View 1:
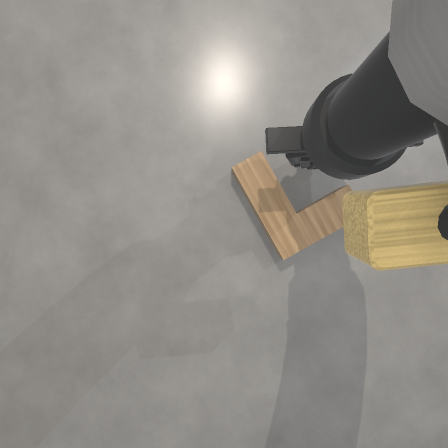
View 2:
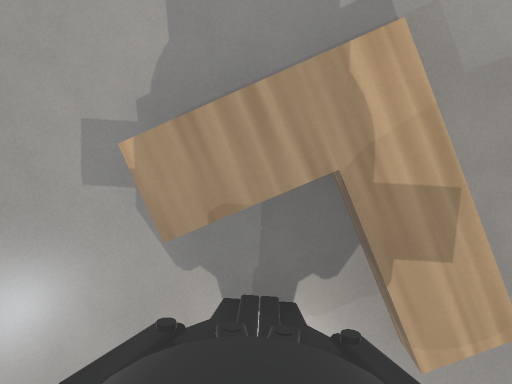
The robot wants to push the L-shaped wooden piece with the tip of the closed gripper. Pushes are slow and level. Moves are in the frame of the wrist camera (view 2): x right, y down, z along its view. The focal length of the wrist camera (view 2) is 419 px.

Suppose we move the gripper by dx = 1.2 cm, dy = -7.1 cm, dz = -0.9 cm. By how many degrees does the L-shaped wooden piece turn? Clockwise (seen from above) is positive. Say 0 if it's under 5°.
37

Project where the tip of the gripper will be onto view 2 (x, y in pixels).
(303, 66)

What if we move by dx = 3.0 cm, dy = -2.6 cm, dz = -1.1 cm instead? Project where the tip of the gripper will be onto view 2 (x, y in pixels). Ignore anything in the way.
(373, 238)
